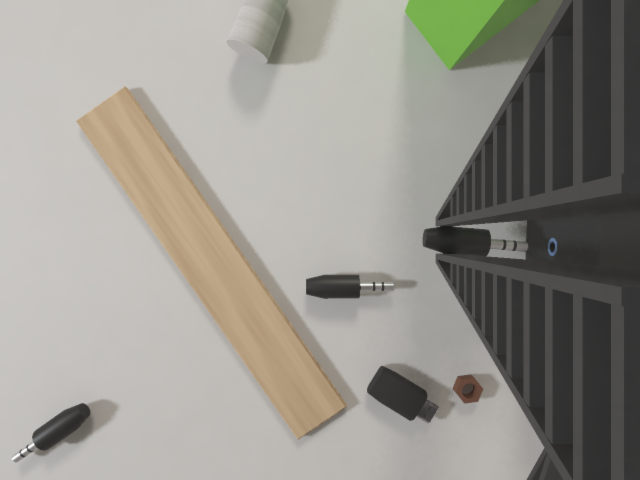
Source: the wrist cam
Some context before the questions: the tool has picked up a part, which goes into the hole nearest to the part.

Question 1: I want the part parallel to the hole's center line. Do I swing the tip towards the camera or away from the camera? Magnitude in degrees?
1° away
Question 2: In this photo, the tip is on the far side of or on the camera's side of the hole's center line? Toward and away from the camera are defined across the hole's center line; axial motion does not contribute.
Camera's side
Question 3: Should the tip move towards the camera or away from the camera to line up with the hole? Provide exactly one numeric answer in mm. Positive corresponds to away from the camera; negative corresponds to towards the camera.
3.2
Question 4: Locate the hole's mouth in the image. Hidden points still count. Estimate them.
(552,246)
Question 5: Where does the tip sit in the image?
(527,246)
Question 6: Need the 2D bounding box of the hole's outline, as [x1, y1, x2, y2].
[549, 241, 555, 252]
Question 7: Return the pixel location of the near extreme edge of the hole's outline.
(555,247)
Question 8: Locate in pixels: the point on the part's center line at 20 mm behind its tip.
(468,241)
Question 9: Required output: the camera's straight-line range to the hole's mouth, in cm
17.4 cm
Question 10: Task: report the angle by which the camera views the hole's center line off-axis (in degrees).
63
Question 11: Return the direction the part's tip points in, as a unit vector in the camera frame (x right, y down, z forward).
[1.00, 0.09, -0.02]
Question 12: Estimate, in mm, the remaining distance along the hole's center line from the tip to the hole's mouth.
10.3 mm
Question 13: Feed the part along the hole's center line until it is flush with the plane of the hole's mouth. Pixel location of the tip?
(557,247)
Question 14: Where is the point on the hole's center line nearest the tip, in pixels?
(522,245)
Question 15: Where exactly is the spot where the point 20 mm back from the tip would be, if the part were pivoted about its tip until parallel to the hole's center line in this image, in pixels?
(468,244)
